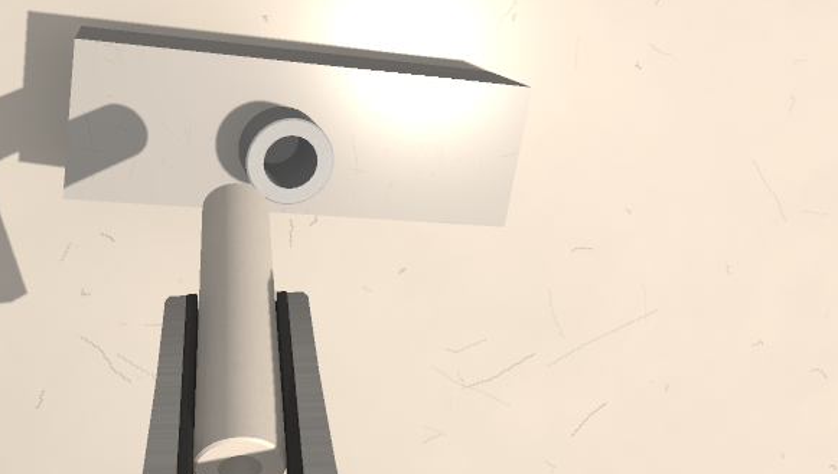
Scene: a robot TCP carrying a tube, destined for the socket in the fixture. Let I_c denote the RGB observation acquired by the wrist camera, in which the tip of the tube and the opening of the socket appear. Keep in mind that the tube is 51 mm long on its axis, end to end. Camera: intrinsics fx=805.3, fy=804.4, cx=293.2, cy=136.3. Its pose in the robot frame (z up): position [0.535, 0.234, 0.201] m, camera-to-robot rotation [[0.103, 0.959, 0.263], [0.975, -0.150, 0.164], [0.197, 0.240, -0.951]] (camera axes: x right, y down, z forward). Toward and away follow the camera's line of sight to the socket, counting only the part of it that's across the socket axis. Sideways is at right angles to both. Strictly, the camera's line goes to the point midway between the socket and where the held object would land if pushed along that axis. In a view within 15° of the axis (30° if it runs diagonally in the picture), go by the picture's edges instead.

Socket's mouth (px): (290, 162)
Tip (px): (235, 209)
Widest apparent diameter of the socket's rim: 55 px
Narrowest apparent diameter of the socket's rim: 52 px
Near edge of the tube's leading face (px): (219, 186)
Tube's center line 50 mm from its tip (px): (239, 461)
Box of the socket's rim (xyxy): [263, 135, 317, 188]
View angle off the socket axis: 19.4°
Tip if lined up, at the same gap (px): (322, 206)
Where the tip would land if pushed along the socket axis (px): (217, 164)

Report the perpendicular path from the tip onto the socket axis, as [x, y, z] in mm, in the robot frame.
[2.2, 15.7, 0.0]

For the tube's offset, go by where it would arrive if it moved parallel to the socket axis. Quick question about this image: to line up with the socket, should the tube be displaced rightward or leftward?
It should be displaced rightward.

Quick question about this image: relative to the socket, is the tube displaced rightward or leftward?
It's displaced leftward.

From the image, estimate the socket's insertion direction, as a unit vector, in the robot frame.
[0.00, 0.00, -1.00]

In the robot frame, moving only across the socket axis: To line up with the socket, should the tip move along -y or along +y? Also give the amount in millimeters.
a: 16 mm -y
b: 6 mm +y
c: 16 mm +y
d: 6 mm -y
c

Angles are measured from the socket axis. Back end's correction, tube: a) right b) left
a

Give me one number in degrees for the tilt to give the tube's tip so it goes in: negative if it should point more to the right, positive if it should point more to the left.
+14.9°

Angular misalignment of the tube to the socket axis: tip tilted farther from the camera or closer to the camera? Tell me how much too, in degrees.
Closer, 14.9°

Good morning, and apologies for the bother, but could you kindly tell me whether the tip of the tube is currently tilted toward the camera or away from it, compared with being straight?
Toward

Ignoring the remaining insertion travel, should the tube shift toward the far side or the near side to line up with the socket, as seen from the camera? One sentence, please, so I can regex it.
It should shift toward the far side.
